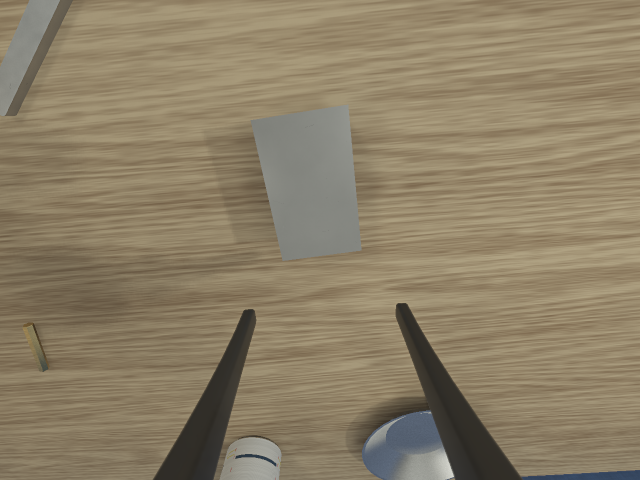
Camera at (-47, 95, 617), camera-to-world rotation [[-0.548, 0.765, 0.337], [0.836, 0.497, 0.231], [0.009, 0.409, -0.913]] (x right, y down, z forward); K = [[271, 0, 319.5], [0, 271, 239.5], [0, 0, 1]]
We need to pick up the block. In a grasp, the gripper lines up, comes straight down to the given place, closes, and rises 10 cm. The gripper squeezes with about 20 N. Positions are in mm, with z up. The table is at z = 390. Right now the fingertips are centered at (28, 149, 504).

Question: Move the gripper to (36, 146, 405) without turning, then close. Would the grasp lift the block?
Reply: No.

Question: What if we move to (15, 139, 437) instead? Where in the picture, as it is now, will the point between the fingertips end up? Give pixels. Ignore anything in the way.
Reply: (320, 233)

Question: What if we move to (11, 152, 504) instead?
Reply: (349, 292)
